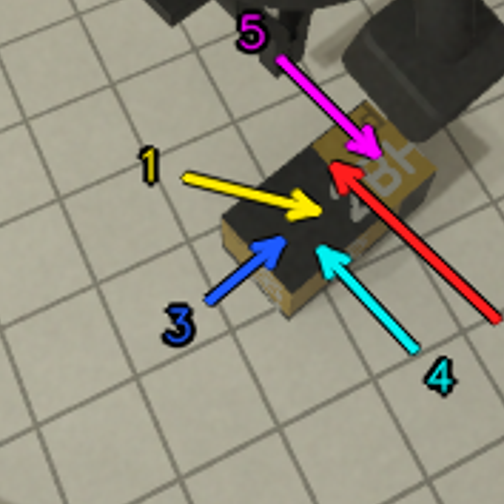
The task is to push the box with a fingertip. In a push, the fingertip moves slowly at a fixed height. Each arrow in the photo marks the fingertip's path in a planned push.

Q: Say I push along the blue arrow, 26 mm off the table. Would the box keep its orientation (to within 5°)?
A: Yes.
